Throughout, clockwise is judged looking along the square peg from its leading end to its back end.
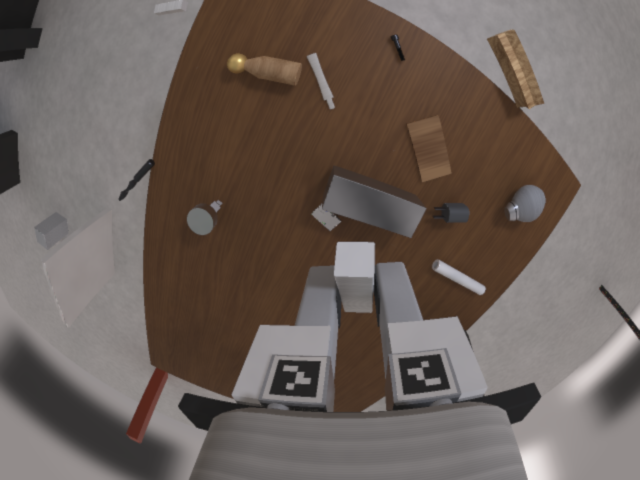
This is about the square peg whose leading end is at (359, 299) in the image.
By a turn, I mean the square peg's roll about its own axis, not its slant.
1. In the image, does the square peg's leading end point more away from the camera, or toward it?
away
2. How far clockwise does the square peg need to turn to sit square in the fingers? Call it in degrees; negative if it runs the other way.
5
